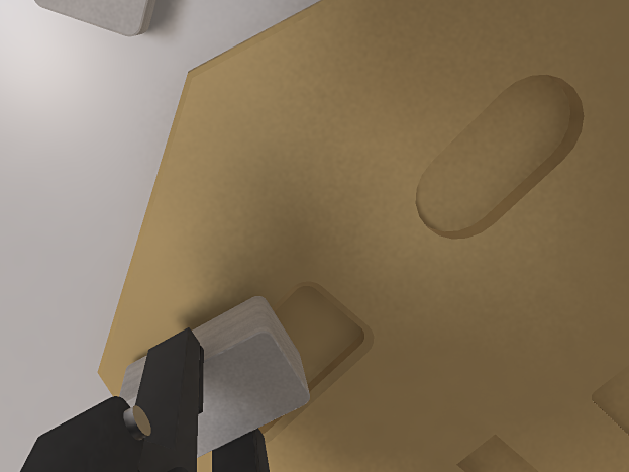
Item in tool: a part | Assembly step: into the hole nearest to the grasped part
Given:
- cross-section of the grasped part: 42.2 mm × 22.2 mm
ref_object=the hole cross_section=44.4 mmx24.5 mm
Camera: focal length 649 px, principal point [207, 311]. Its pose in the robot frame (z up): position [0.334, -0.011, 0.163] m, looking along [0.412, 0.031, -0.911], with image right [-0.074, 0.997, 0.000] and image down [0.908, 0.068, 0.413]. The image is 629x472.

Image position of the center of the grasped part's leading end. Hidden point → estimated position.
[212, 363]
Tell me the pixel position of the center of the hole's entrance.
[281, 367]
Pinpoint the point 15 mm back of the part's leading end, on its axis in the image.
[212, 393]
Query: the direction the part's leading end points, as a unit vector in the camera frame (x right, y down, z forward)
[0.01, -0.41, 0.91]
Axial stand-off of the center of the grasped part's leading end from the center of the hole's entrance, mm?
5.1 mm
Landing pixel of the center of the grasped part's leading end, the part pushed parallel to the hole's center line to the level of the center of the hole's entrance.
[212, 354]
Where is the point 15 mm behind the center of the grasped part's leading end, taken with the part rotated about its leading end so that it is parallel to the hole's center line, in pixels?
[212, 393]
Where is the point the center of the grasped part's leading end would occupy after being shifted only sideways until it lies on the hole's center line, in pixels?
[283, 377]
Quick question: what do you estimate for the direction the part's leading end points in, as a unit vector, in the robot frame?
[0.00, 0.01, -1.00]
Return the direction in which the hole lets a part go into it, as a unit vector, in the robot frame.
[0.00, 0.00, -1.00]
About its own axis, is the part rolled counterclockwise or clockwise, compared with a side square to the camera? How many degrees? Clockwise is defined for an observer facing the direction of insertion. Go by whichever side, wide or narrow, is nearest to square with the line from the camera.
counterclockwise, 32°
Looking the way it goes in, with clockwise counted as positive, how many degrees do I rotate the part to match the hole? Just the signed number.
-18
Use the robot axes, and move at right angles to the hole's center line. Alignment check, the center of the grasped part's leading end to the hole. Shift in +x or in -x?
+x
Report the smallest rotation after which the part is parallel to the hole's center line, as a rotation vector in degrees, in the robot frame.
[-1, 0, 0]
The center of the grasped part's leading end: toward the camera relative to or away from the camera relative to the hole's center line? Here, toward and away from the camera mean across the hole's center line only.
toward
